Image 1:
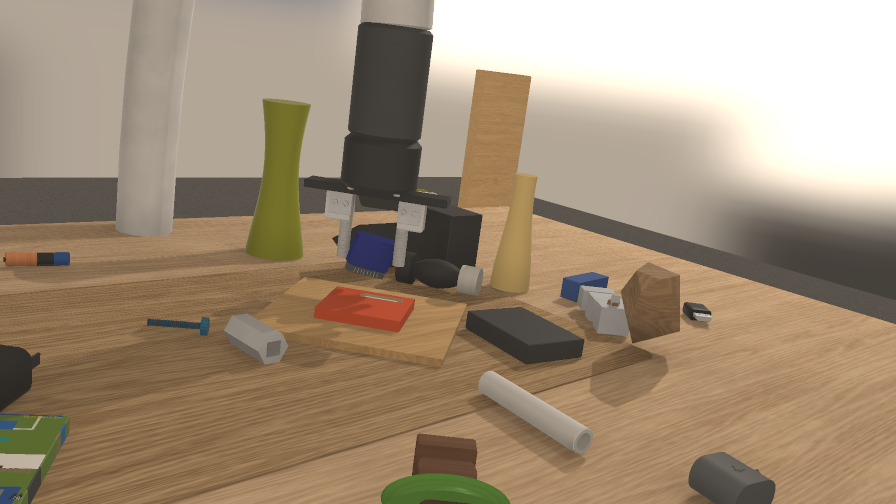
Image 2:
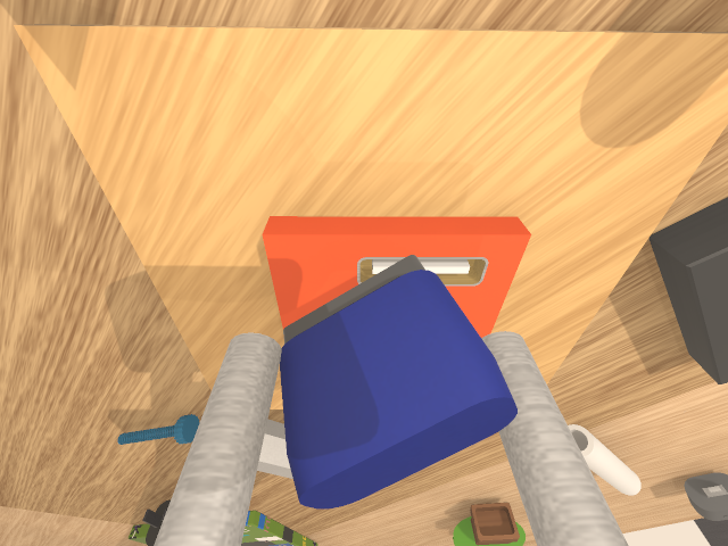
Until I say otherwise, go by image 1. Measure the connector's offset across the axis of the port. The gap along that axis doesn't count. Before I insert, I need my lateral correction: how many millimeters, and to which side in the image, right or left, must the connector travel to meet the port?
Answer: 15.5 mm, right
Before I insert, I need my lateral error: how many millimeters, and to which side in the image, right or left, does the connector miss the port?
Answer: 15.5 mm, left
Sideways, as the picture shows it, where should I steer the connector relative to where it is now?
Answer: Further right
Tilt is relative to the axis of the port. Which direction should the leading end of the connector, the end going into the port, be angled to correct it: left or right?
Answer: right
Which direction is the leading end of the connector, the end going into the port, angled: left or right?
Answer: left
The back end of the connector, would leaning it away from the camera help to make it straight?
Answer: Yes
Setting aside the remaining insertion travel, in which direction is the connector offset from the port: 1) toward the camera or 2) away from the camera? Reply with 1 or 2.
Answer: 2
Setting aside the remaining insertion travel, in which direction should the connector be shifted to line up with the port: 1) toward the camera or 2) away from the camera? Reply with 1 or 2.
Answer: 1
